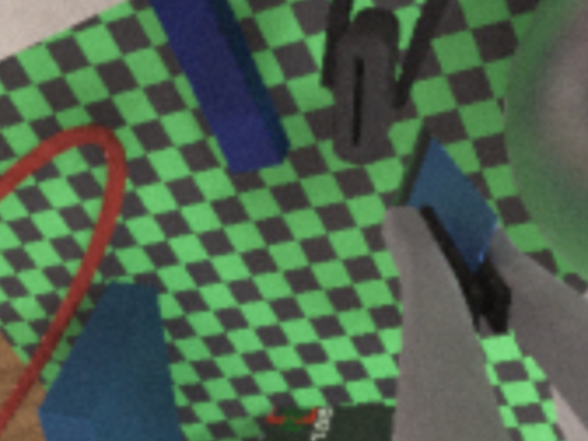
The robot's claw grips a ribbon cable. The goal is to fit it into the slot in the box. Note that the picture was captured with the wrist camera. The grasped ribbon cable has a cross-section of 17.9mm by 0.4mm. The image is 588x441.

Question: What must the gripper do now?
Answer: Tilt the ribbon cable's rear end 12.1° left and 16.3° to the far side, pivoting on its tip. Twist it 16.1° counterclockwise, as seen from its rear end. Shift the ribbon cable 13 mm left and 4 mm to the far side. Then push it straight in.
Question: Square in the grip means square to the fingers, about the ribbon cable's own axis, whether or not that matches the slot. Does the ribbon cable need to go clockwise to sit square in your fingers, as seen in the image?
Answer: No
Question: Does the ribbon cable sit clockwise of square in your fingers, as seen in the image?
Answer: Yes
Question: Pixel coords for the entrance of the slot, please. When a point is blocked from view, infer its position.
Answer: x=357, y=103
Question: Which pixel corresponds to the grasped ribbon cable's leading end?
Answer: x=405, y=169
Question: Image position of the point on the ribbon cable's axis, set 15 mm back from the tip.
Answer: x=420, y=194
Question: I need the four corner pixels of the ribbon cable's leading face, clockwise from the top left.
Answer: x=421, y=123, x=423, y=124, x=390, y=214, x=387, y=213
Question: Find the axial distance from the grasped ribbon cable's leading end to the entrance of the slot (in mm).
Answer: 27 mm
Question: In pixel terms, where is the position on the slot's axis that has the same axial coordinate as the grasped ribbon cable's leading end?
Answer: x=329, y=162
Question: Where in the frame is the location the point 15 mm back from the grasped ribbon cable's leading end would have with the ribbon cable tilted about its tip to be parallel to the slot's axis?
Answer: x=392, y=210
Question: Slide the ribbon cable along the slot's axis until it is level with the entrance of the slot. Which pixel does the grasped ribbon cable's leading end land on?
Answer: x=424, y=108
